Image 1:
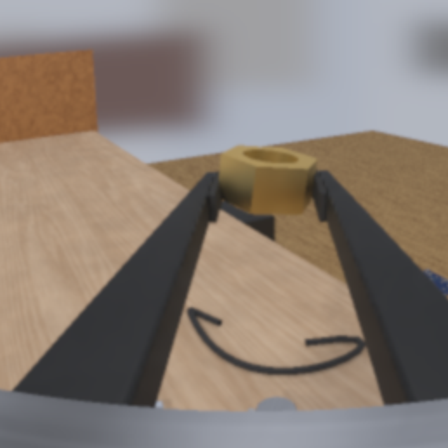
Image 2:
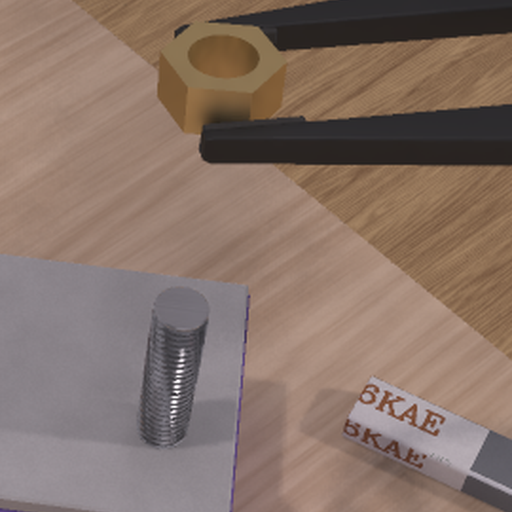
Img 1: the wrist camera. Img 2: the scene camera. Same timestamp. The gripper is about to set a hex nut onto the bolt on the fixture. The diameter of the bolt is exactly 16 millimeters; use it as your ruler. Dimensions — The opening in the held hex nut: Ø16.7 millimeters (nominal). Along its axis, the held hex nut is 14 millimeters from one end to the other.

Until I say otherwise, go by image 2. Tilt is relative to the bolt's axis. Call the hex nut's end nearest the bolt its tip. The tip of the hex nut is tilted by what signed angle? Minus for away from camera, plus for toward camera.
+7.0°
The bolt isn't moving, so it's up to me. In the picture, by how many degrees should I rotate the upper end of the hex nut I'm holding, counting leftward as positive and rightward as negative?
-2.9°
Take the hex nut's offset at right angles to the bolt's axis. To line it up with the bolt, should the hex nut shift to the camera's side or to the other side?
the other side
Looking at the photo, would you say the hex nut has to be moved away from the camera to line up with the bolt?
Yes
